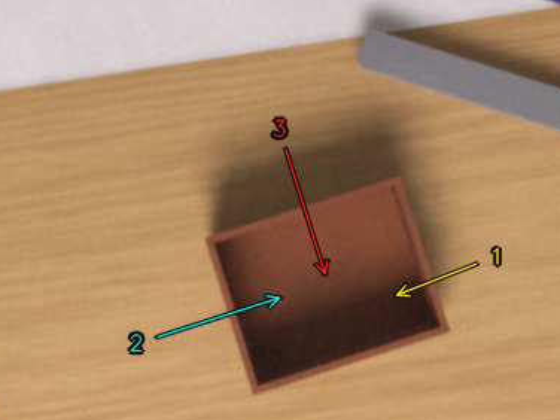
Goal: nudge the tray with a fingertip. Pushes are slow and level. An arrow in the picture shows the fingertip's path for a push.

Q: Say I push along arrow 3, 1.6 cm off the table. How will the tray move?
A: It slides along with almost no turn.

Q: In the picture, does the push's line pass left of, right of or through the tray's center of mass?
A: Through it

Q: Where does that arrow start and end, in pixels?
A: From [285, 149] to [325, 273]
